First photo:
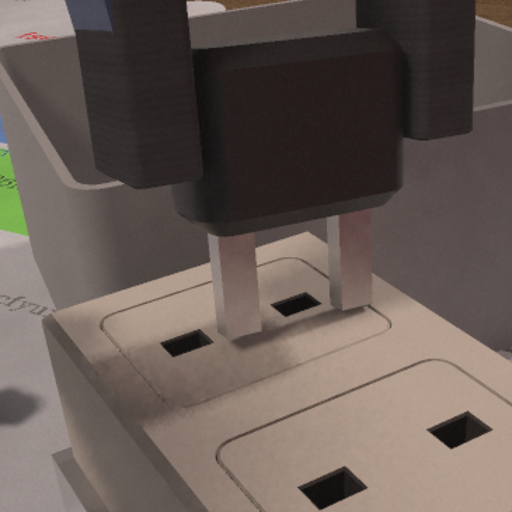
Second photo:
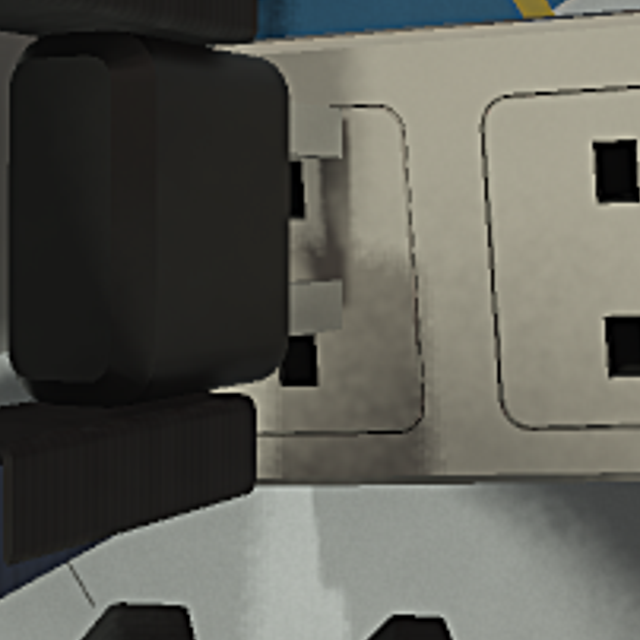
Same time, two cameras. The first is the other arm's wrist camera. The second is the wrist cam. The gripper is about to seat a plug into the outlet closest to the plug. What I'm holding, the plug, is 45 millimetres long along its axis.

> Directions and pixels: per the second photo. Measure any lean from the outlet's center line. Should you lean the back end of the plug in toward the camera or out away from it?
toward
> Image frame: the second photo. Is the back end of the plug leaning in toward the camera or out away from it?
away
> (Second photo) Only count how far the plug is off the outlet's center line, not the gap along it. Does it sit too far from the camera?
No.
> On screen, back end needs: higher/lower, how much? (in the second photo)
Lower, 6°
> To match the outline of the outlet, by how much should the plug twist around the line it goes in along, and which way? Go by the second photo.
Anticlockwise, 3°.
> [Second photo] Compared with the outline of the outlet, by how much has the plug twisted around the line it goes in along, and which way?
Clockwise, 3°.
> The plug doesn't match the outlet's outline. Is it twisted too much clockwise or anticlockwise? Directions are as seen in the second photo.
clockwise
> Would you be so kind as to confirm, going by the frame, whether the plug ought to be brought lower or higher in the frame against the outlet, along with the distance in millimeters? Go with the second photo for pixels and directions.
Lower, 5.9 mm
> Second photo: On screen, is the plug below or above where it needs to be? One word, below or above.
above
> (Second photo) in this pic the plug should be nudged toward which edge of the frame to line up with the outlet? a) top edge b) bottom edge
b
